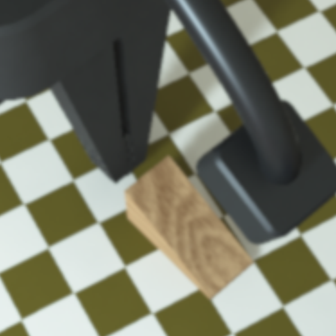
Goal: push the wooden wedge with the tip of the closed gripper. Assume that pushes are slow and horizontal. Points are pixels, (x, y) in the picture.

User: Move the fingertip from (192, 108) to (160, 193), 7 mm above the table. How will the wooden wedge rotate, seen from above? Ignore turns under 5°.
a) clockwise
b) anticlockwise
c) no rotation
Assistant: b
